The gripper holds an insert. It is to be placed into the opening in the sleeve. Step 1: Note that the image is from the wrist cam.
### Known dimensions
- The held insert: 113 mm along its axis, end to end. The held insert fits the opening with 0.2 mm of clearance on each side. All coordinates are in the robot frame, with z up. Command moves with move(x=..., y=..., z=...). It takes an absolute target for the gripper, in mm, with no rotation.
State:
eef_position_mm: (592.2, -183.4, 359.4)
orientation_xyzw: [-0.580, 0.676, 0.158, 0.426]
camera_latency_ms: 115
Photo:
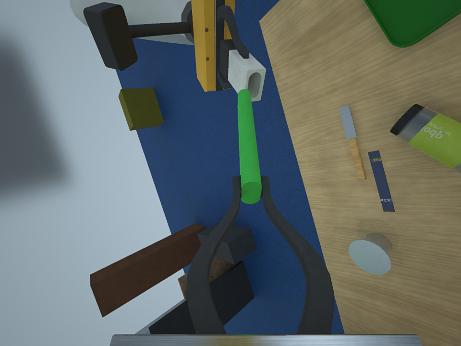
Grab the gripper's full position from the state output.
(592.2, -183.4, 359.4)
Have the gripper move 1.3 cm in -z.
move(x=592.2, y=-183.4, z=346.4)
